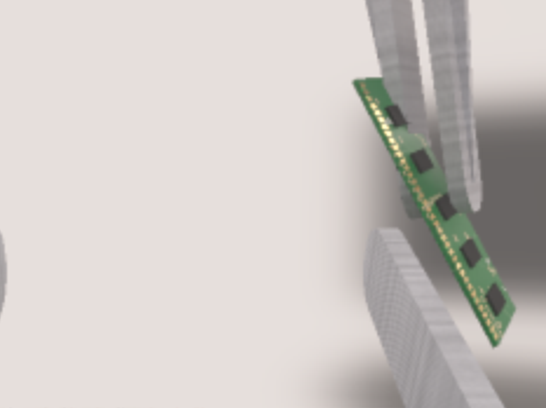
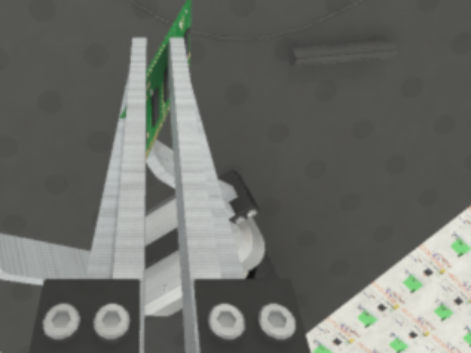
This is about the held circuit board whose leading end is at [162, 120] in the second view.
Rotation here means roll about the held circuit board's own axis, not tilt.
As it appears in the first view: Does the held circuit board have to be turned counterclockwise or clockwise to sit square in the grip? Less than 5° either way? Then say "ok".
Clockwise
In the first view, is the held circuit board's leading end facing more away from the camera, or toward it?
Toward
